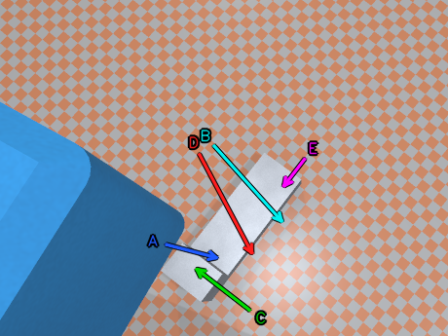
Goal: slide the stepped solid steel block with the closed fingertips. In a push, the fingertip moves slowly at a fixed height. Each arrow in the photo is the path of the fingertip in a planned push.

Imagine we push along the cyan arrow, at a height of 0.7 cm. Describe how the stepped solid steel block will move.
It slides, and turns clockwise by about 45° (seen from above).
